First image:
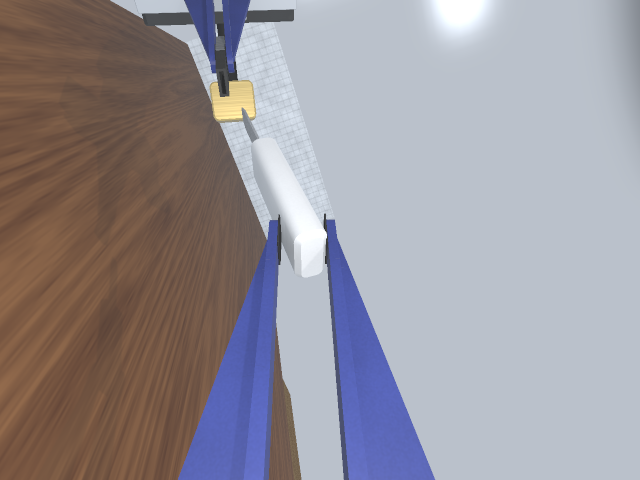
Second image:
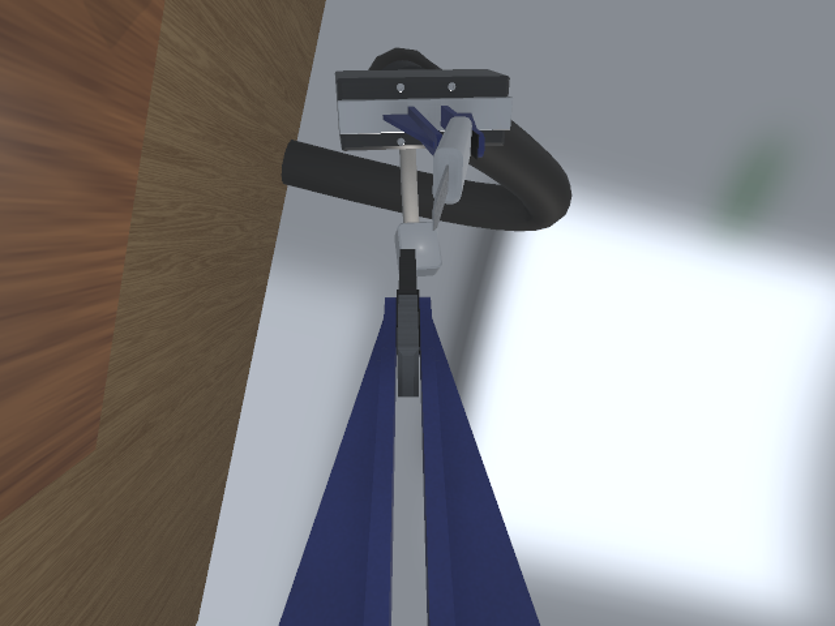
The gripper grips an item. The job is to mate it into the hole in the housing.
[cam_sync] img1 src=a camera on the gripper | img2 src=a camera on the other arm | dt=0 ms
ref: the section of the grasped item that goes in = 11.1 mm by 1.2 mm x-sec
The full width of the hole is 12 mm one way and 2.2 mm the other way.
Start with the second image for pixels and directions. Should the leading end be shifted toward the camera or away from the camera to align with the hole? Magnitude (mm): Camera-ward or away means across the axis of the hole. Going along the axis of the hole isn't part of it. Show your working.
Leading end at [433, 220], hole at [407, 269]
Gap along the axis ≈ 7.0 mm
Pushed straight in, it lands at [434, 228]
Its miss has a component of 39.5 px toward the camera
Scale that way ≈ 2.77 px/mm
Offset = 39.5 / 2.77 = 14.3 mm
So: away, 14.3 mm
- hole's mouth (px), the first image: [222, 83]
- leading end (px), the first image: [242, 113]
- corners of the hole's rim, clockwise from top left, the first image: [218, 71], [223, 71], [226, 93], [222, 94]
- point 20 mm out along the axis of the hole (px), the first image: [223, 98]
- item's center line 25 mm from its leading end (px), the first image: [252, 135]
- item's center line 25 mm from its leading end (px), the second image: [441, 196]
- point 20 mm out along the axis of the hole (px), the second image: [407, 246]
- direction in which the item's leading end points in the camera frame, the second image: [-0.15, 0.53, -0.84]
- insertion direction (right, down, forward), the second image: [0.02, 0.52, -0.85]
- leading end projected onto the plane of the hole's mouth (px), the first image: [242, 108]

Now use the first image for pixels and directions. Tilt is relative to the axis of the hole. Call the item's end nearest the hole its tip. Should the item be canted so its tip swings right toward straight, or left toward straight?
Right

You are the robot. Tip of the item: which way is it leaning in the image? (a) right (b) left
b
